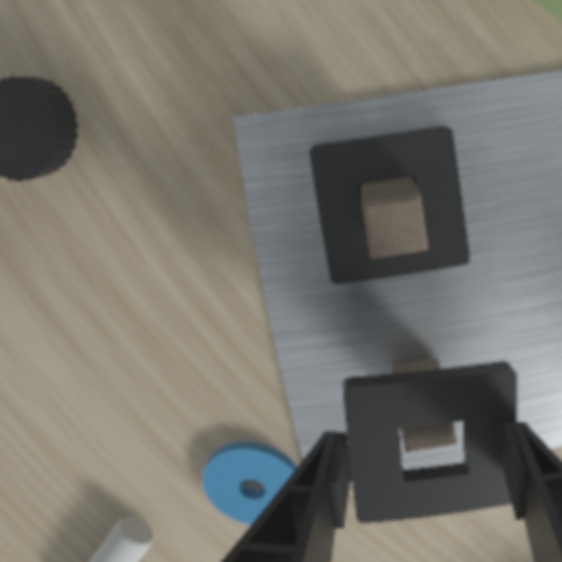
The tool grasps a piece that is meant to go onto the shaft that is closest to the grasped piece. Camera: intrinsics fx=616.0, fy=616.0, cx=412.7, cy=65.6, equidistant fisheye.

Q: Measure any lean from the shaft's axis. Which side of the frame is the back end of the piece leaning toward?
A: Right
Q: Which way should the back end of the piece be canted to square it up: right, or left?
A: It should be canted left.
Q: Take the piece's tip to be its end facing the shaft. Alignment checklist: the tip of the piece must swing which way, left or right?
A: right
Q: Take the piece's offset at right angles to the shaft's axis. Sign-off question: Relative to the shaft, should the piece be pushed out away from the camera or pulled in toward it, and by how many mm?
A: Out away from the camera, 4.1 mm
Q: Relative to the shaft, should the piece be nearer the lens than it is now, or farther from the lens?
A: Farther
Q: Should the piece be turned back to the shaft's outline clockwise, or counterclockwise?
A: counterclockwise
